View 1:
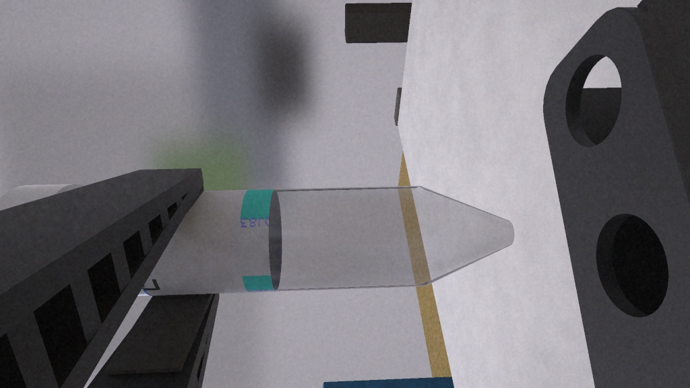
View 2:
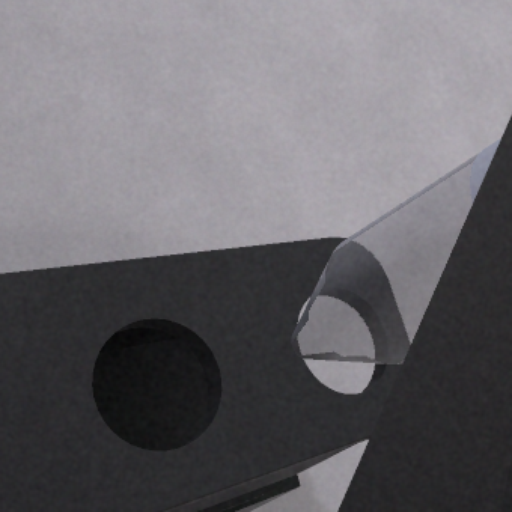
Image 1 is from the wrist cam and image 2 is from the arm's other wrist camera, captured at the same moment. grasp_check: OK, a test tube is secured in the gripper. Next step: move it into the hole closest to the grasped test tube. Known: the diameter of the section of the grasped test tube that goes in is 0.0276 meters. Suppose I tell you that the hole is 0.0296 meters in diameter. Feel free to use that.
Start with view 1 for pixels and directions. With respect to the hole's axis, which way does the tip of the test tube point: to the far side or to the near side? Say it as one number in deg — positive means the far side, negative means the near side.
0

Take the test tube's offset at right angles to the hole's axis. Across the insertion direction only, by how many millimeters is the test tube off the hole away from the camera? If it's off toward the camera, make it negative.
-5 mm
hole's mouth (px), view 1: [627, 264]
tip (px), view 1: [509, 232]
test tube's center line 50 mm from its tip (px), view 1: [329, 238]
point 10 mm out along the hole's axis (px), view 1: [594, 265]
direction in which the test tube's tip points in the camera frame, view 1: [1.00, -0.03, 0.04]
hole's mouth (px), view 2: [160, 382]
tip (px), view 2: [305, 343]
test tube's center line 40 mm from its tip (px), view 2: [434, 266]
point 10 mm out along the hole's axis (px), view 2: [186, 366]
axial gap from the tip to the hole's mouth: 37 mm
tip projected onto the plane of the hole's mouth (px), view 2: [205, 403]
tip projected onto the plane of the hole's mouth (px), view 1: [636, 229]
